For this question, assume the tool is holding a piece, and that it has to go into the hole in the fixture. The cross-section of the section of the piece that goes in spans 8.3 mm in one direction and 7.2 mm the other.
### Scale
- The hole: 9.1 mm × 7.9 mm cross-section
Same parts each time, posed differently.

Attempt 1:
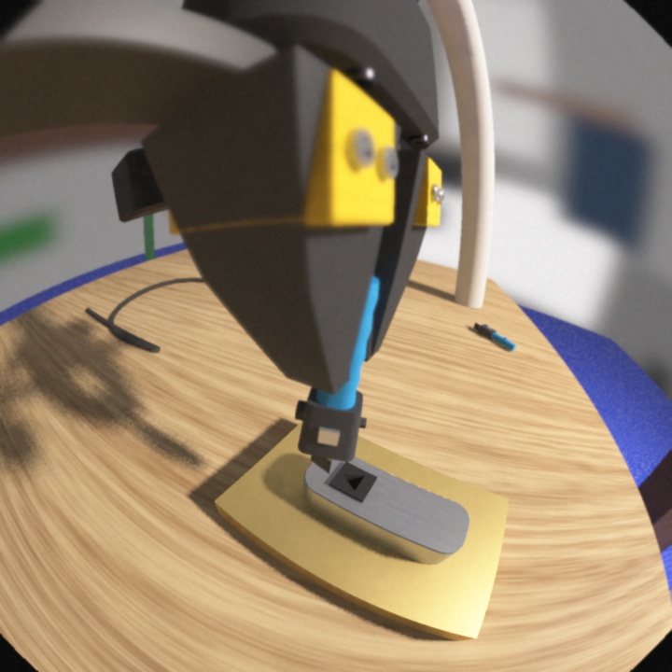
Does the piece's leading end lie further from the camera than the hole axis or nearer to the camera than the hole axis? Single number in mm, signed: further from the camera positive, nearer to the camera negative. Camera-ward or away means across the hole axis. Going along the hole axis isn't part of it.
-6.3

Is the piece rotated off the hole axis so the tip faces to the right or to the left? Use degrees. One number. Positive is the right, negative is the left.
0

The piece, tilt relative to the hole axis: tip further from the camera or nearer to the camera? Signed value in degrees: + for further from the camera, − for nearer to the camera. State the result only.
0

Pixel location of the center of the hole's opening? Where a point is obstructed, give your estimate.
(354, 480)

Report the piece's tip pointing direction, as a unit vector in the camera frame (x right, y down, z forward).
[-0.13, 0.87, 0.48]

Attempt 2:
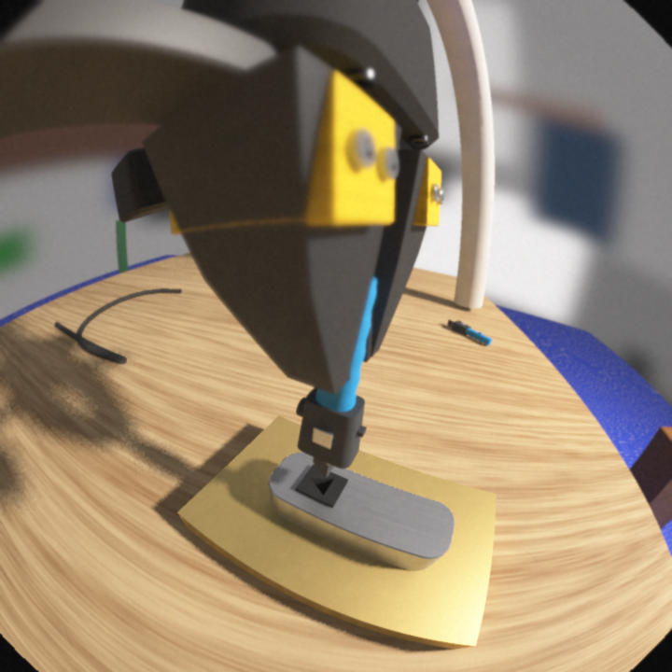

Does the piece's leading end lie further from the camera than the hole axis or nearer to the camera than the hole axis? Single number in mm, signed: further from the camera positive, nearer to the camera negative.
0.0

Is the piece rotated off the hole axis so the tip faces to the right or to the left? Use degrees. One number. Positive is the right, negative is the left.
0

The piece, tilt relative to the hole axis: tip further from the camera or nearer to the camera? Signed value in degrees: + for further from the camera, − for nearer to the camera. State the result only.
0

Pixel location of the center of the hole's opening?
(322, 484)

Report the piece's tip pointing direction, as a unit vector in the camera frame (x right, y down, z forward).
[-0.11, 0.89, 0.44]

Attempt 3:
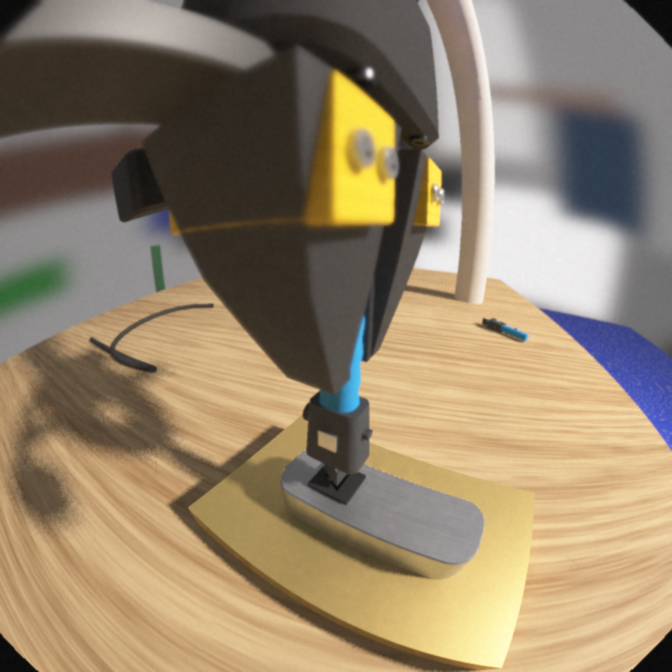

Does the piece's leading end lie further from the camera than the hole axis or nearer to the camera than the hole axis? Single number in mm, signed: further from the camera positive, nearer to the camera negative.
0.1

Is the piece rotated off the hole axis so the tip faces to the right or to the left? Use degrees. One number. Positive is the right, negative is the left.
0

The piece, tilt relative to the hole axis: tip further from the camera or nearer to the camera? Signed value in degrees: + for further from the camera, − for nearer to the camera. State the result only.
-1

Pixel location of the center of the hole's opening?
(337, 479)

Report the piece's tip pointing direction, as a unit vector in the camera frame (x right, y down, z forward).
[-0.02, 0.93, 0.38]

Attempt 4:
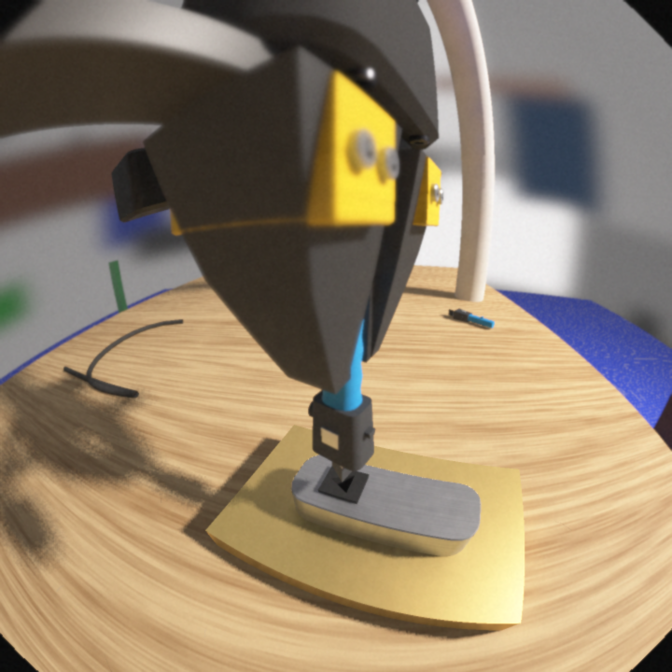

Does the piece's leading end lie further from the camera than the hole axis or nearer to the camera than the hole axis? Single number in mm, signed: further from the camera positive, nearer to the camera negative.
-2.9

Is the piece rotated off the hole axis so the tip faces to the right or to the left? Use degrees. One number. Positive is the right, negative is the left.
0

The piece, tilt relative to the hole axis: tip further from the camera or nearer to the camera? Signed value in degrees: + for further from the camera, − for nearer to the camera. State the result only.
0

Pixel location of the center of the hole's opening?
(344, 482)

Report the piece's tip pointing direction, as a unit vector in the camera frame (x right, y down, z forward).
[0.03, 0.91, 0.40]

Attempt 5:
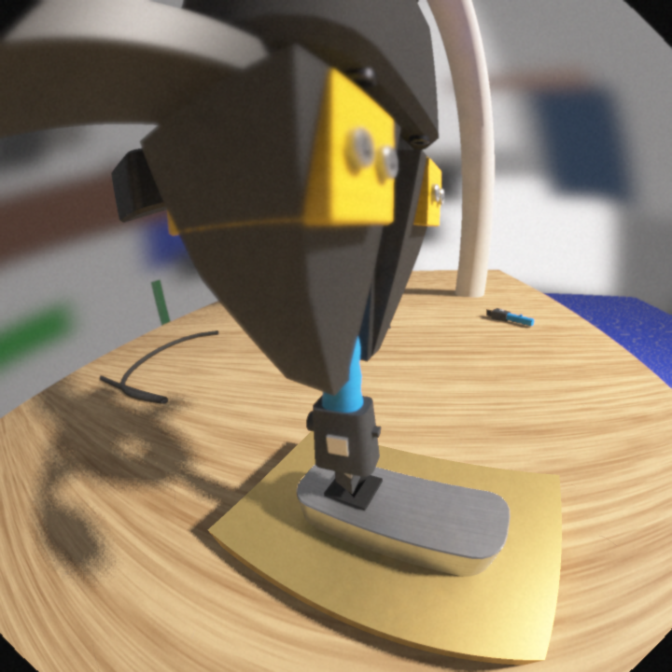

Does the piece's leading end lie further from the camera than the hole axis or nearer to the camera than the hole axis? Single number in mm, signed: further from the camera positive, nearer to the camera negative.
-1.3

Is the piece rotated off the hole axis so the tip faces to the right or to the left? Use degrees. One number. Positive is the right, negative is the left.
-2

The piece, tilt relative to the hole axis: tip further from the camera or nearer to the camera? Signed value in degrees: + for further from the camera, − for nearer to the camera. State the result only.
-4

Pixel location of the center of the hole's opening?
(353, 486)

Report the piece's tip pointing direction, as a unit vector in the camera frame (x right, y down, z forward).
[0.09, 0.95, 0.29]

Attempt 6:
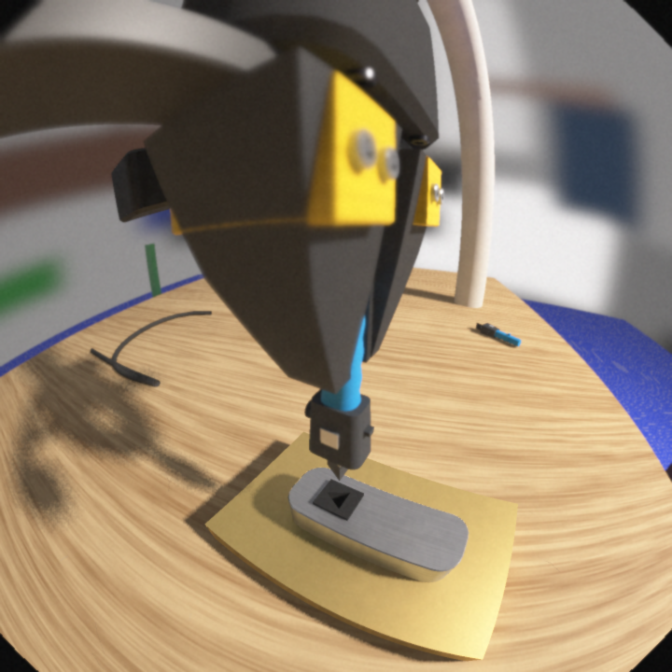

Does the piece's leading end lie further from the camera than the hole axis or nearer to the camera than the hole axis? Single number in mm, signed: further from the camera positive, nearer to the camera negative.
0.0

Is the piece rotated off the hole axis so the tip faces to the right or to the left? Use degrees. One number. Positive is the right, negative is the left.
0

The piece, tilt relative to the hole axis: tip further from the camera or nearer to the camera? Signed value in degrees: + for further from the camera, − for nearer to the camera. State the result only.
0

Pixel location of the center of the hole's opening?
(338, 497)

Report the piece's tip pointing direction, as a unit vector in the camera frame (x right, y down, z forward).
[0.00, 0.91, 0.42]

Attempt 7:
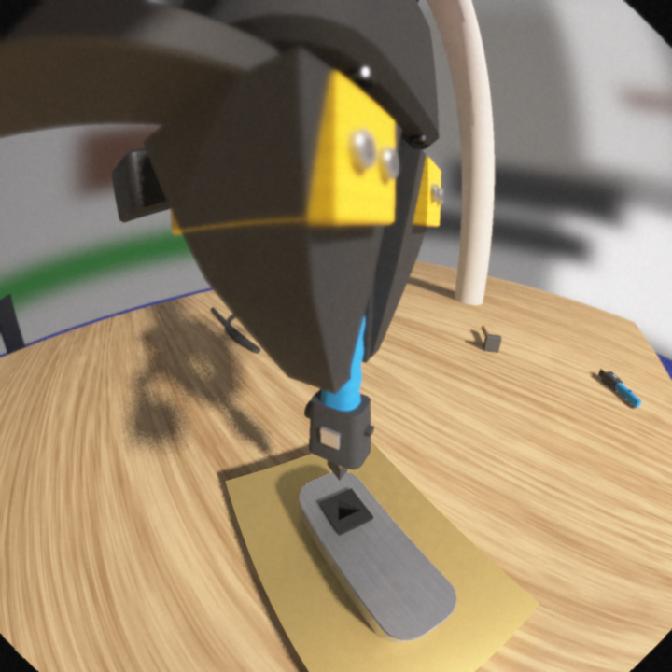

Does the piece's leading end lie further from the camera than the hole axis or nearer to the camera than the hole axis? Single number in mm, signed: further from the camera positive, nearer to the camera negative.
8.3

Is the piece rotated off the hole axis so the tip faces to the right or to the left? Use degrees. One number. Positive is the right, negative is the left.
0

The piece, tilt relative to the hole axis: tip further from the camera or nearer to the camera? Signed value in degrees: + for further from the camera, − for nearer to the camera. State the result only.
0

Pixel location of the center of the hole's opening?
(345, 509)

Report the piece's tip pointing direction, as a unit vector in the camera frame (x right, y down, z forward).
[0.00, 0.91, 0.42]

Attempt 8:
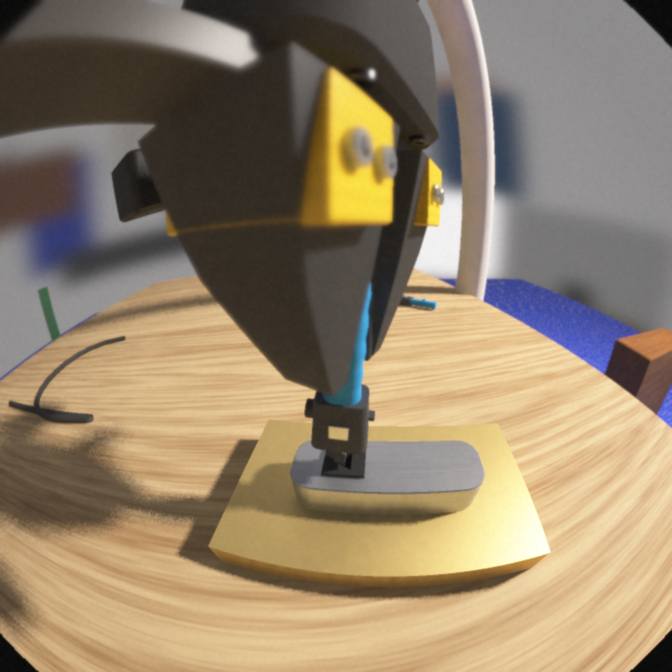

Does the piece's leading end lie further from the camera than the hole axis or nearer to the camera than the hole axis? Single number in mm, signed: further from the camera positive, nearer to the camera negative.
0.2

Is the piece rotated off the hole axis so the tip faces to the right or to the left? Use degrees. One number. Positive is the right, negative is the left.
-3

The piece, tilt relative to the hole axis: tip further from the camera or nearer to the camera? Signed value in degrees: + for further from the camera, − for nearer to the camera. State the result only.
9

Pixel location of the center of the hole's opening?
(344, 460)

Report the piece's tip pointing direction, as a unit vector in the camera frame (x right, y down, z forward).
[-0.01, 0.84, 0.53]
